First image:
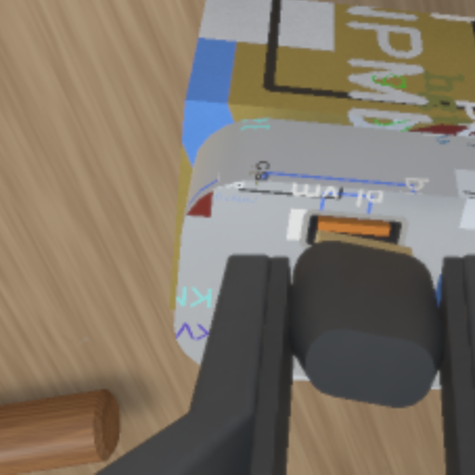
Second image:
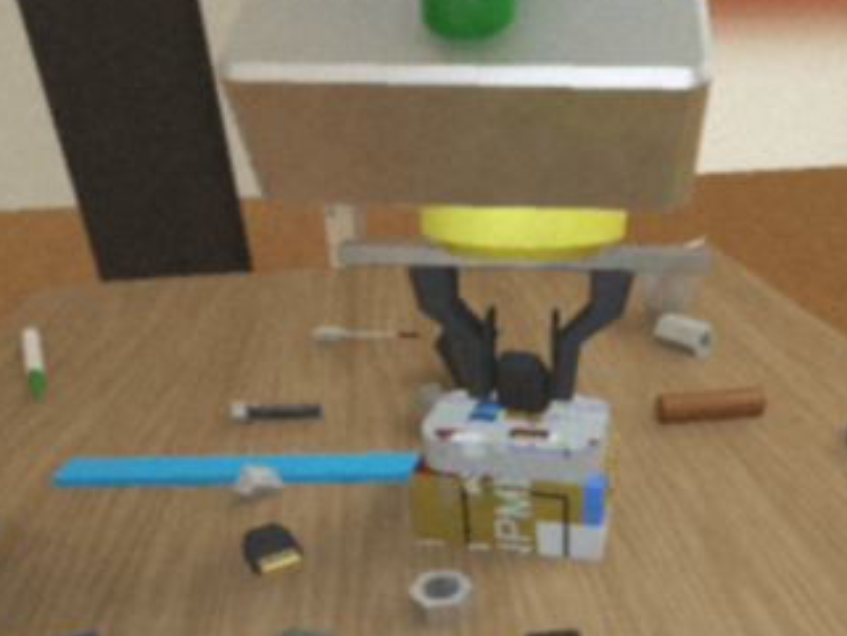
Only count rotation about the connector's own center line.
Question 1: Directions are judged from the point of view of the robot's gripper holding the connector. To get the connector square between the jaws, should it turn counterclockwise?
Yes
